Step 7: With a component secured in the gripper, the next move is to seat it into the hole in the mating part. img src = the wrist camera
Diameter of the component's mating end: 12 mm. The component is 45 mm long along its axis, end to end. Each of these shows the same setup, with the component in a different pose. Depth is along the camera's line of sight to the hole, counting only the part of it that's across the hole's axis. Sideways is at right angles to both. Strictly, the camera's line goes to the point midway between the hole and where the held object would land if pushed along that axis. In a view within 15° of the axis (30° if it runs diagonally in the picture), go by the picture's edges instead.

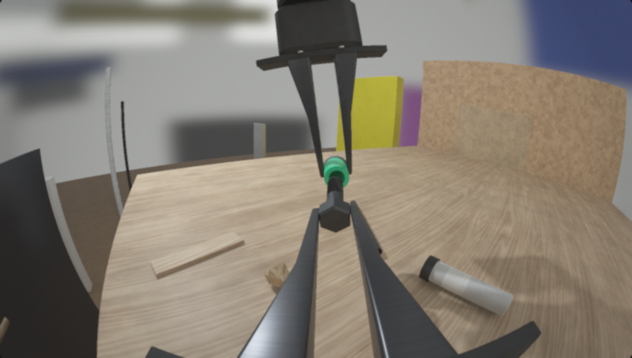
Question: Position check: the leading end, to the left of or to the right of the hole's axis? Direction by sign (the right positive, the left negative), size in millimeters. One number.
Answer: -1.7
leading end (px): (335, 183)
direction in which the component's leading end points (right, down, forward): [0.08, -0.49, 0.87]

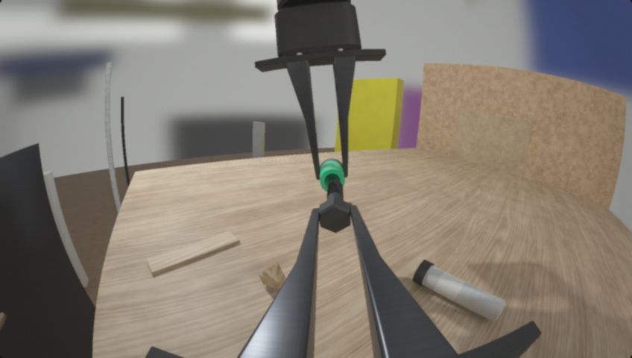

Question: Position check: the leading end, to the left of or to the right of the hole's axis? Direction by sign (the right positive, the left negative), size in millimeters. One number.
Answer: 1.8
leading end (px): (335, 186)
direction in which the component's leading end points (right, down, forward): [0.08, -0.41, 0.91]

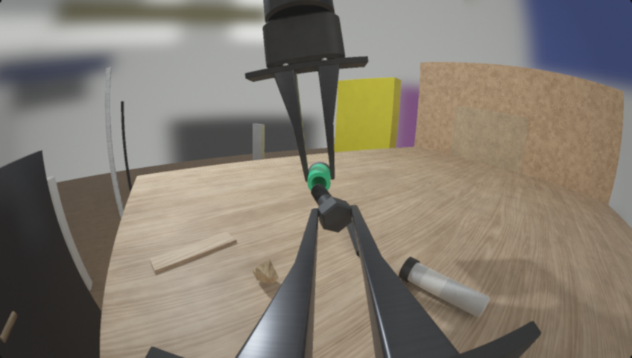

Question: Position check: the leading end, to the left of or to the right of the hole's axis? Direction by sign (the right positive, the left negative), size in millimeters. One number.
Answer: -0.4
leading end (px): (318, 190)
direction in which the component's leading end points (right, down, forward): [-0.26, -0.33, 0.91]

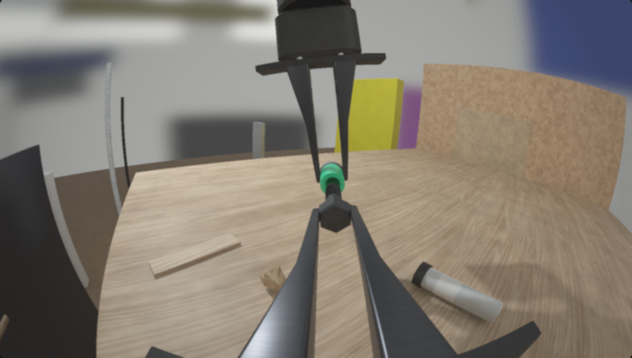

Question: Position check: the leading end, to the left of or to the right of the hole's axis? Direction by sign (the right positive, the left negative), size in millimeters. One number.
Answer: 0.0
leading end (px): (332, 189)
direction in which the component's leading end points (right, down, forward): [0.04, -0.34, 0.94]

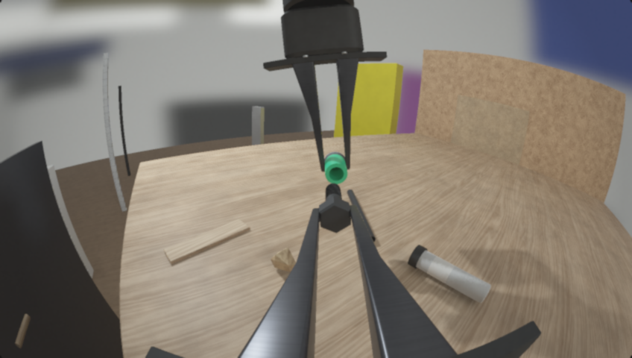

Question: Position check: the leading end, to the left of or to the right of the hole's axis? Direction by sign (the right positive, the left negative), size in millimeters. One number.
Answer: -4.2
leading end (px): (332, 189)
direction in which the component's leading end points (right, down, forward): [0.04, -0.34, 0.94]

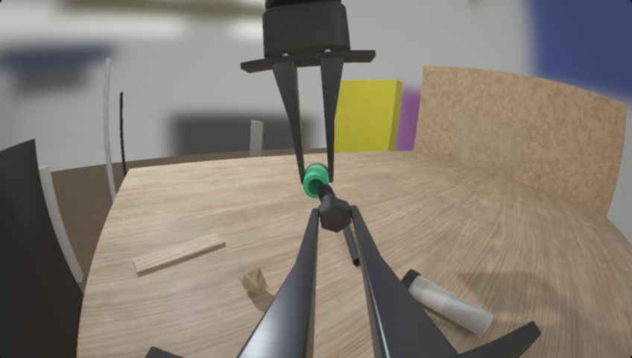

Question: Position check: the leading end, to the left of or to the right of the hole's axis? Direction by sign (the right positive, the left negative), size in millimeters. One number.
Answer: 6.9
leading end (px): (324, 190)
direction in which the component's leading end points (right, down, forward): [-0.13, -0.33, 0.94]

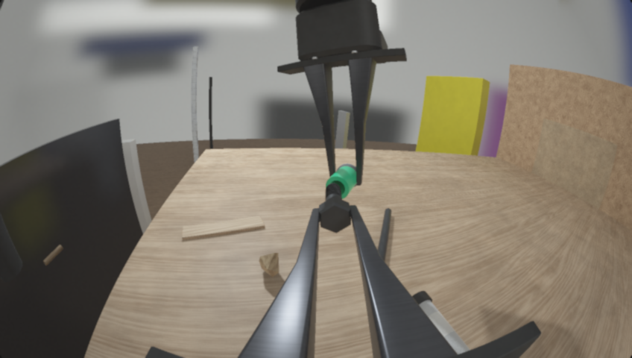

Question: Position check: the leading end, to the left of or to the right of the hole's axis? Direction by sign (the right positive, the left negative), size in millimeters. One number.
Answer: -1.5
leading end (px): (332, 189)
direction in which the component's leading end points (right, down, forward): [0.04, -0.34, 0.94]

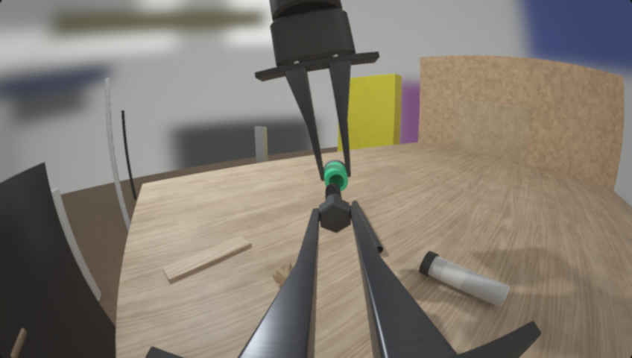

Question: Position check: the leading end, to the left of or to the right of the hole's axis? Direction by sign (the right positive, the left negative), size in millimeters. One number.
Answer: -3.7
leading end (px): (332, 189)
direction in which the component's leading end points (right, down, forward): [0.03, -0.34, 0.94]
